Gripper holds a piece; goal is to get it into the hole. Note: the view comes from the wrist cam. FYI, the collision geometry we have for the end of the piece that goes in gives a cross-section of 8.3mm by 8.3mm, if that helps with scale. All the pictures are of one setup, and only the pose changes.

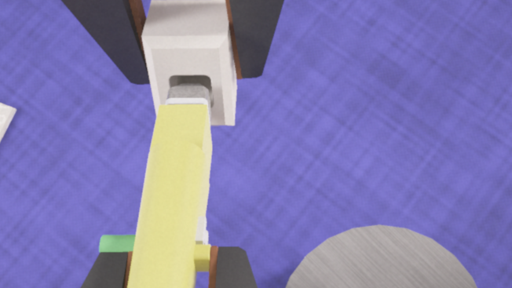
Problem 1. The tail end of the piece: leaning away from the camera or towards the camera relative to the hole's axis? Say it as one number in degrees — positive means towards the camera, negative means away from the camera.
0

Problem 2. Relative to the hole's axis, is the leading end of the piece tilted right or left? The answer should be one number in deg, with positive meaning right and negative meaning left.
0

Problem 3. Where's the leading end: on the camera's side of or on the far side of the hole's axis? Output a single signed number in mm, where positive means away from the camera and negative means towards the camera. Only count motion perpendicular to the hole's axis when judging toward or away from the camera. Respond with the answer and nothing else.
0.0

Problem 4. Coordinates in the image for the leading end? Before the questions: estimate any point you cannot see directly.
(191, 92)

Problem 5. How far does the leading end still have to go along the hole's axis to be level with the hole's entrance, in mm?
0.2 mm

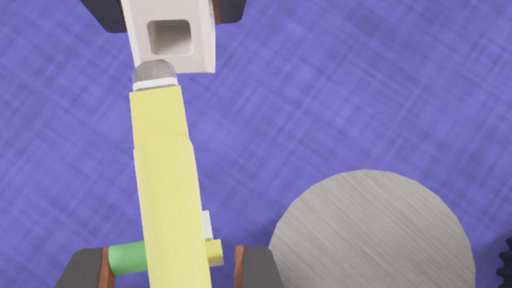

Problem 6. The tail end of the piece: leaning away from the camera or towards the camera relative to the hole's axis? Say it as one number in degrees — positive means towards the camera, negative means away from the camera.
-5

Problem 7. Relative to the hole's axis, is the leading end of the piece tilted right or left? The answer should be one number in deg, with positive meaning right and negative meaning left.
-9

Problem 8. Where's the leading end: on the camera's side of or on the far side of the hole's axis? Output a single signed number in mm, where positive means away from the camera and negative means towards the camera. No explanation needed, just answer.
+2.8

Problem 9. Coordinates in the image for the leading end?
(154, 68)

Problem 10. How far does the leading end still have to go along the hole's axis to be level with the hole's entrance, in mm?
7.0 mm

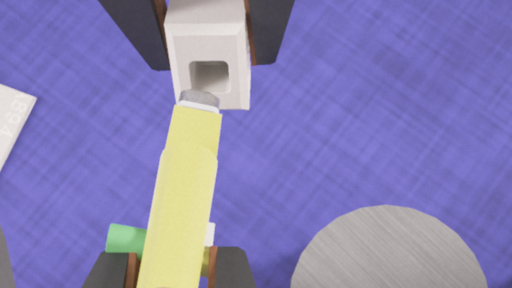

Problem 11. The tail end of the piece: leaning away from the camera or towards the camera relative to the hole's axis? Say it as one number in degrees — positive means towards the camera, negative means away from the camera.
+2

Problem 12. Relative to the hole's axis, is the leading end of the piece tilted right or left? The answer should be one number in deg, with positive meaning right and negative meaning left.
+1

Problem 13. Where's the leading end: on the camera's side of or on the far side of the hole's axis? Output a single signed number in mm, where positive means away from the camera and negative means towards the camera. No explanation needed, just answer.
-0.7

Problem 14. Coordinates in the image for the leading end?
(199, 99)

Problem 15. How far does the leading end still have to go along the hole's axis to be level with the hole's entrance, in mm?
9.1 mm

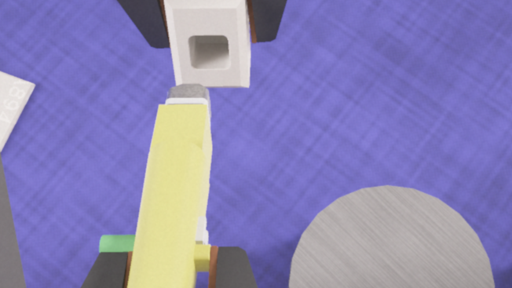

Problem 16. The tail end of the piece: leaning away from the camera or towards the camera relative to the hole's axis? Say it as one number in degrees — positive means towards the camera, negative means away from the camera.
-1

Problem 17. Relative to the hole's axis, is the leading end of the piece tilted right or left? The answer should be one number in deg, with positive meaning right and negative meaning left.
0

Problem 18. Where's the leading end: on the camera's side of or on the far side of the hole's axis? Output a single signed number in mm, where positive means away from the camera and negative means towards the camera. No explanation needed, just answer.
+2.8

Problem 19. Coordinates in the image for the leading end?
(191, 92)

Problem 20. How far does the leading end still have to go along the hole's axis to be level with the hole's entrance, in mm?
11.9 mm

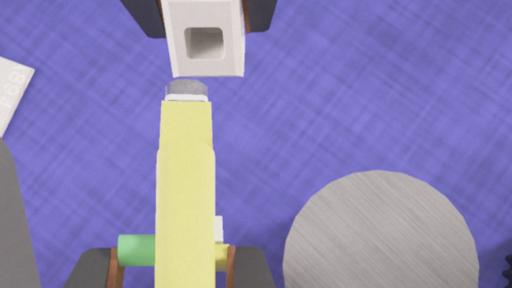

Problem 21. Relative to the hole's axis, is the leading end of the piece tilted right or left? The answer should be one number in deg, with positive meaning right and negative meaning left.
-5

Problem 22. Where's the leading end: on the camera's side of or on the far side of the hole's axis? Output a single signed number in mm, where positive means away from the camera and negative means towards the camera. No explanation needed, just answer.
-0.3

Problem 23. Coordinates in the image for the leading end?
(186, 88)

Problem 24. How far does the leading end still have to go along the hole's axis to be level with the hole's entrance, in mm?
17.2 mm

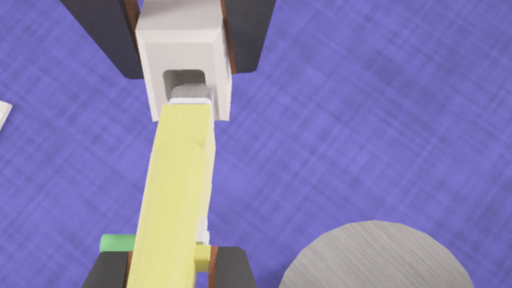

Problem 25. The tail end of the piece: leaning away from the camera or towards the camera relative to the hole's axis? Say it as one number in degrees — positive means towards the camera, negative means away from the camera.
0

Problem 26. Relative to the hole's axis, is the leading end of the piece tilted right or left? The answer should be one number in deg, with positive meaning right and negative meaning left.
+1

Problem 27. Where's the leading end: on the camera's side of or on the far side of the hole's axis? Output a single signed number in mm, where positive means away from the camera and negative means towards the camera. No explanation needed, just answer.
+0.4

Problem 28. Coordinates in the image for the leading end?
(195, 92)

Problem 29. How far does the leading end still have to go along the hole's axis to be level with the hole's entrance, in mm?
0.8 mm

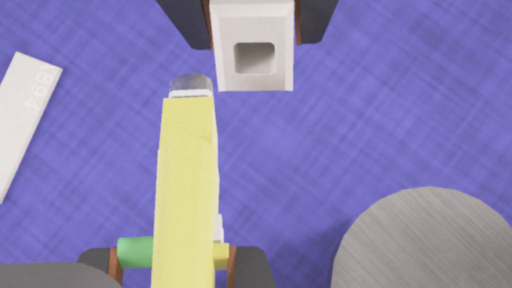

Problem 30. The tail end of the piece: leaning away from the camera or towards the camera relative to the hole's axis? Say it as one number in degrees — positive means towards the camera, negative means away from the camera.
+1

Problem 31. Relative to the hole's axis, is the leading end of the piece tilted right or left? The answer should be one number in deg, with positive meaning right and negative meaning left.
-3

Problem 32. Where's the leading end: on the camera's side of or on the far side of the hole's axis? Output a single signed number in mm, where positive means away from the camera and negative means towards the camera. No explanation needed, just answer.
+1.6

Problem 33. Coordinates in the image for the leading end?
(193, 82)

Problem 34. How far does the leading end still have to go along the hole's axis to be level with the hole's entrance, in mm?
7.3 mm

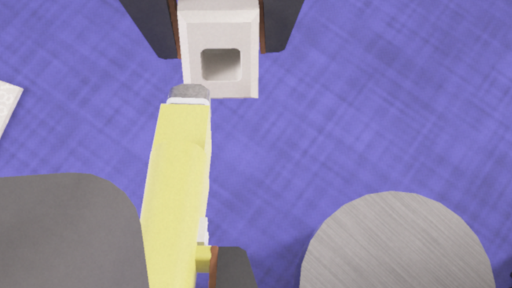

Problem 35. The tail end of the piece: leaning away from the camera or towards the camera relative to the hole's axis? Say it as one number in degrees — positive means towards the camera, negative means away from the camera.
0

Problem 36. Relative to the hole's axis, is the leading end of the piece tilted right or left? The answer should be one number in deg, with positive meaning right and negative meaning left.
+4

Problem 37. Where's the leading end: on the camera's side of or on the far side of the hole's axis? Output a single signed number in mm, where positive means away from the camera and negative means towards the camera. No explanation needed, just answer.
+0.6

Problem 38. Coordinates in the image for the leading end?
(192, 92)

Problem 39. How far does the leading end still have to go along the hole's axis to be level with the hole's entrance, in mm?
9.2 mm
